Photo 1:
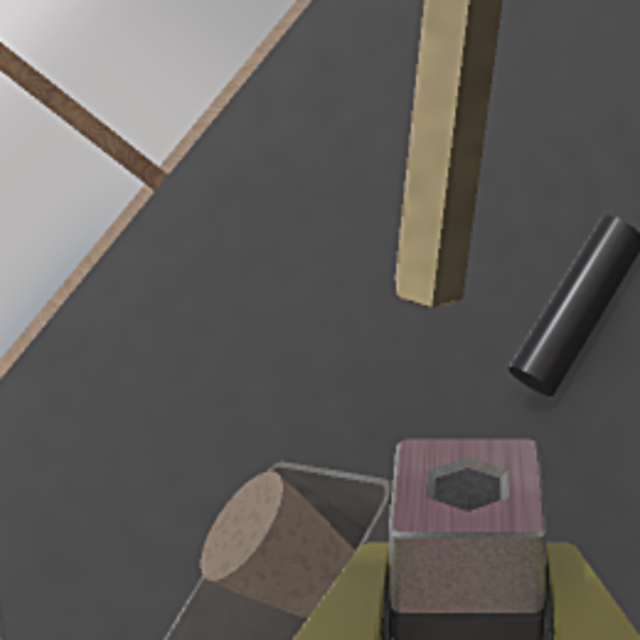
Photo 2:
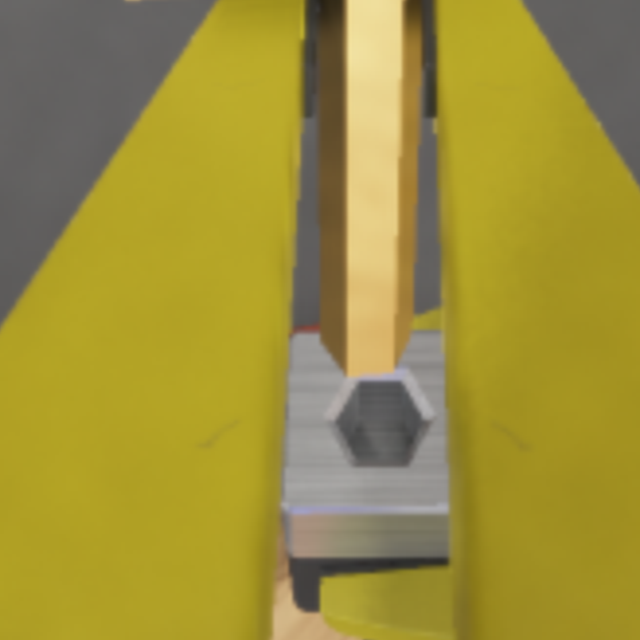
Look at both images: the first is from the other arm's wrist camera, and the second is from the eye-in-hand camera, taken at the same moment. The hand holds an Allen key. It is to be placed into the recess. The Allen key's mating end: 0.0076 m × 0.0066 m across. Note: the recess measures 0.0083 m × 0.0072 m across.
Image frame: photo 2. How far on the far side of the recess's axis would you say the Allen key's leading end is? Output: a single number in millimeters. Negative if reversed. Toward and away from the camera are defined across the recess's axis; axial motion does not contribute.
-3.9
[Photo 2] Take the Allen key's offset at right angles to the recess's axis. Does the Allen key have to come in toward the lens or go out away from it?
out
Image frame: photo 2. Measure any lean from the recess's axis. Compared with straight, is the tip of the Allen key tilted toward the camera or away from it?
The tip is tilted 7° toward the camera.
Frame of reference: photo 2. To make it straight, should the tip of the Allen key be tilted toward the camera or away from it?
The tip should be tilted 7° away from the camera.
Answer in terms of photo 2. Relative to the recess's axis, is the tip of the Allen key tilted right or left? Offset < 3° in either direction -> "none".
none
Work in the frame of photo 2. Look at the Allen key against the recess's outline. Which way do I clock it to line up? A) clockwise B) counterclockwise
A
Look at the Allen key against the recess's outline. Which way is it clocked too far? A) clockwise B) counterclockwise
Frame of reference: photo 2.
B
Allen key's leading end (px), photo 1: [428, 292]
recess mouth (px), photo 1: [467, 483]
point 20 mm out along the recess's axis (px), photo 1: [467, 319]
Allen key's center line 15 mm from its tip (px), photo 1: [444, 154]
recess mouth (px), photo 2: [379, 416]
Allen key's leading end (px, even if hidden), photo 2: [366, 340]
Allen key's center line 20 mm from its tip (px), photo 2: [368, 185]
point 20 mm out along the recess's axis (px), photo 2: [375, 309]
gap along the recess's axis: 22.7 mm
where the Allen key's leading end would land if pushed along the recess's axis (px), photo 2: [372, 461]
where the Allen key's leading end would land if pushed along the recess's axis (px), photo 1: [431, 479]
